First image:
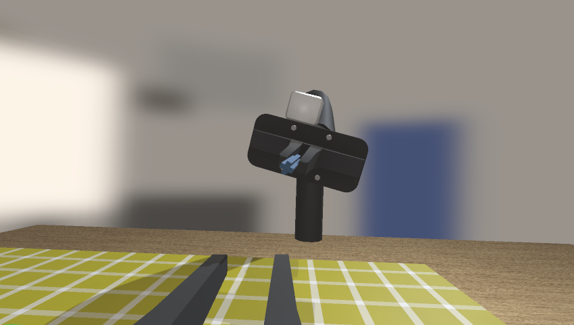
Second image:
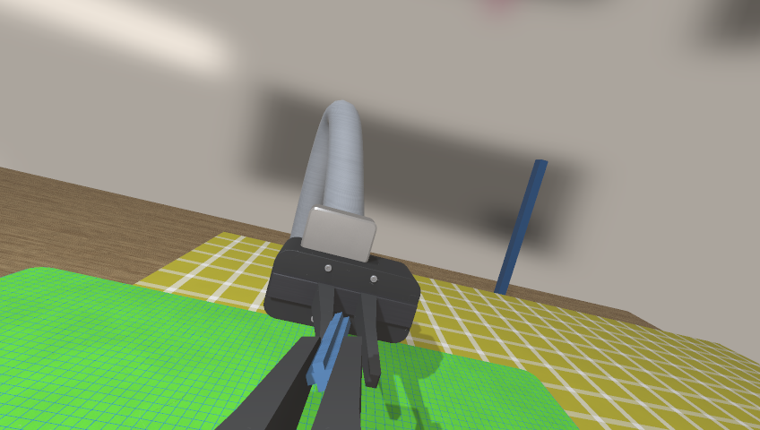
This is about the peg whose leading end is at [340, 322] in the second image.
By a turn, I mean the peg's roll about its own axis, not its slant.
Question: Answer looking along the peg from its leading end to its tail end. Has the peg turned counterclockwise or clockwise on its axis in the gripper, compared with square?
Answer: clockwise
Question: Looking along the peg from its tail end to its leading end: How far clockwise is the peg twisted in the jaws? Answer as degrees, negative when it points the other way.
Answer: -13
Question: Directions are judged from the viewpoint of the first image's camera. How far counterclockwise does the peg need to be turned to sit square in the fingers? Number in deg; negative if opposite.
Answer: 13
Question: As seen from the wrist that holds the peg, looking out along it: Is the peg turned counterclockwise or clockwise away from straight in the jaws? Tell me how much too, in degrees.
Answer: 13° counterclockwise
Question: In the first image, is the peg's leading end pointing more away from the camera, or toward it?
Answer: toward
